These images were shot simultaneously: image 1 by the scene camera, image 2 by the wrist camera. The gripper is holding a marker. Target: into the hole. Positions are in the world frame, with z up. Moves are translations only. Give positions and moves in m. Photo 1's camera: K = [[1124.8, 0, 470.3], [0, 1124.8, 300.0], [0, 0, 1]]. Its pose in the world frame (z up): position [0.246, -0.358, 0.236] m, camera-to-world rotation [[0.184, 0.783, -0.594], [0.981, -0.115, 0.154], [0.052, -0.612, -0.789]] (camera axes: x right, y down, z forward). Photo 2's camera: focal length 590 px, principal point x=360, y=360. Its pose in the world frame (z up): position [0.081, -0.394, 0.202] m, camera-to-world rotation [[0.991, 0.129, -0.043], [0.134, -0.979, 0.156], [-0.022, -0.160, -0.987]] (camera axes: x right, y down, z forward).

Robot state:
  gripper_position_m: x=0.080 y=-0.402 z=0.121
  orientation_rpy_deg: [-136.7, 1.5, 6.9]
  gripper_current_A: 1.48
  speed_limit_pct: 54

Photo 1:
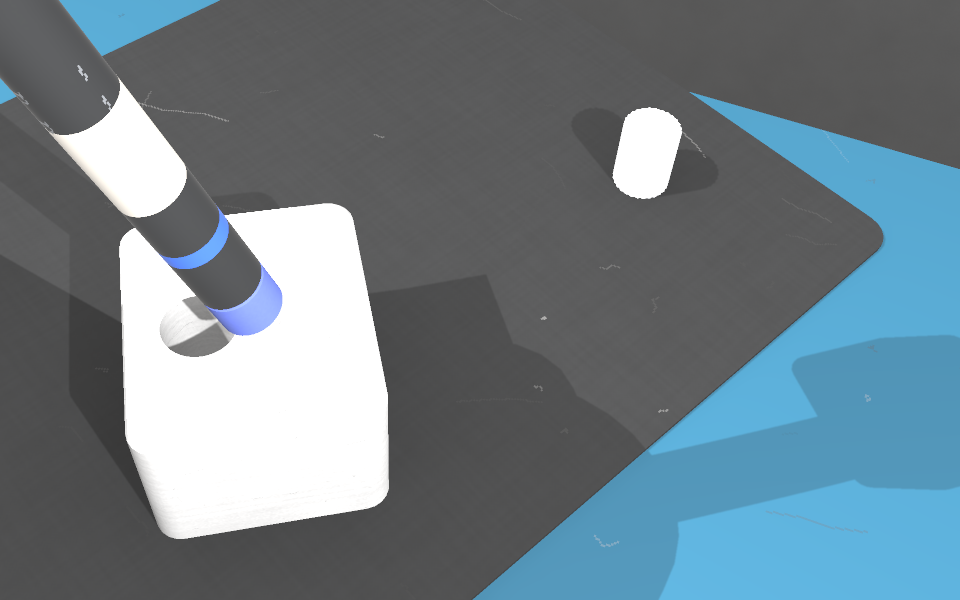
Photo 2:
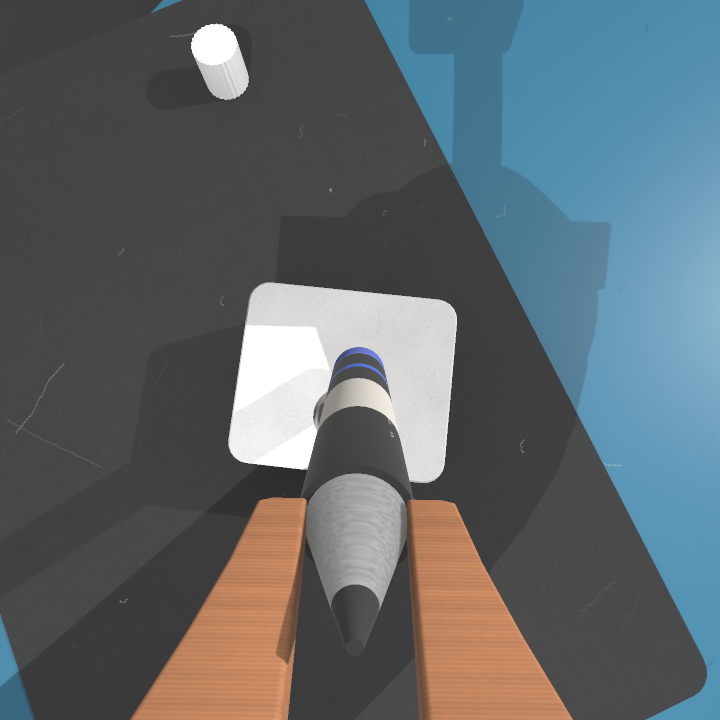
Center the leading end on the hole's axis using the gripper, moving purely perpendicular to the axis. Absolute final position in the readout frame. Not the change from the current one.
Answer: x=0.076 y=-0.416 z=0.121
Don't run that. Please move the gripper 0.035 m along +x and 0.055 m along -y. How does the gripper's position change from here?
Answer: x=0.035 y=-0.055 z=0.000
